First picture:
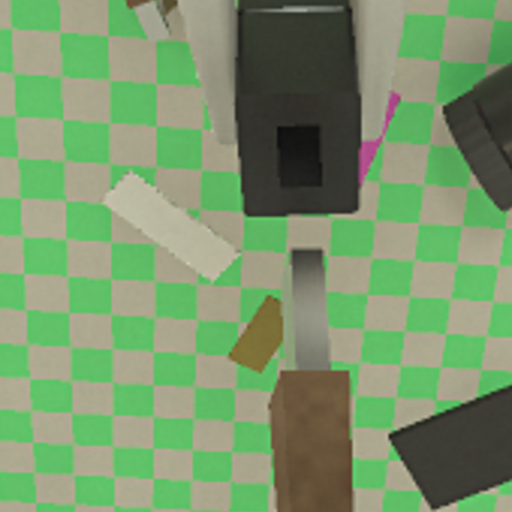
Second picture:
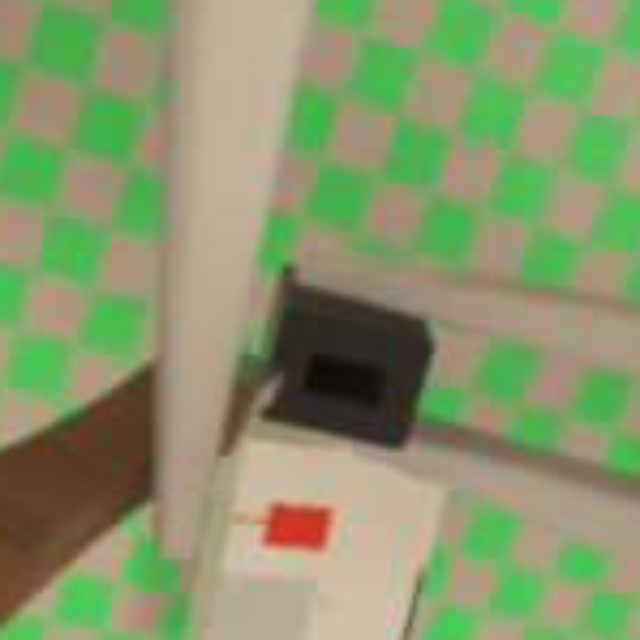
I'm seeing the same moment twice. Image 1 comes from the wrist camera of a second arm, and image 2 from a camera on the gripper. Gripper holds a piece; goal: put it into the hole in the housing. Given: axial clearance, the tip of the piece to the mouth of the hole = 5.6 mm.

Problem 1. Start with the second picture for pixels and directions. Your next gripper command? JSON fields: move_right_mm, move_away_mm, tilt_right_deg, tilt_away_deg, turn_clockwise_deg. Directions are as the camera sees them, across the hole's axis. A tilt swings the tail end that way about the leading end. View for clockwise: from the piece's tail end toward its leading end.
{"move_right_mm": 10.9, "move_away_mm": 3.7, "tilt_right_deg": 18, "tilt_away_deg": 5, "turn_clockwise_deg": -10}
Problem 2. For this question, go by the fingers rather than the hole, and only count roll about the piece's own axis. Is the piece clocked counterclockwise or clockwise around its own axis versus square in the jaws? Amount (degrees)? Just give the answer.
clockwise, 23.2°
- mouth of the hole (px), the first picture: (299, 157)
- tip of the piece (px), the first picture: (301, 263)
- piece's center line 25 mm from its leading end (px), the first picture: (312, 476)
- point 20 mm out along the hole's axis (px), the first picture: (304, 285)
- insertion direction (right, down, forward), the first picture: [-0.06, -0.66, 0.75]
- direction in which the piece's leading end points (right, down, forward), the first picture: [-0.07, -0.86, 0.50]
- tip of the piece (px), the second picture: (249, 369)
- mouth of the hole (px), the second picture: (345, 380)
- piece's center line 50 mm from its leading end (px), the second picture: (62, 489)
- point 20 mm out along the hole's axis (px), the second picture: (353, 434)
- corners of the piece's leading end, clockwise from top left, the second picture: (225, 340), (284, 371), (272, 398), (214, 367)
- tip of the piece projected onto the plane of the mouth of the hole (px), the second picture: (249, 356)
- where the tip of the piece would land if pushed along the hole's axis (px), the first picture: (300, 230)
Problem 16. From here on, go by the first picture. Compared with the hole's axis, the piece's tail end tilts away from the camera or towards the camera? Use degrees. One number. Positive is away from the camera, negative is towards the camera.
18.3
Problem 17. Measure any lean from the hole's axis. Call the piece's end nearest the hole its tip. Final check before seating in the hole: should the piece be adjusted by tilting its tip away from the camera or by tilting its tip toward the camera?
It should be adjusted by tilting its tip 18.3° away from the camera.
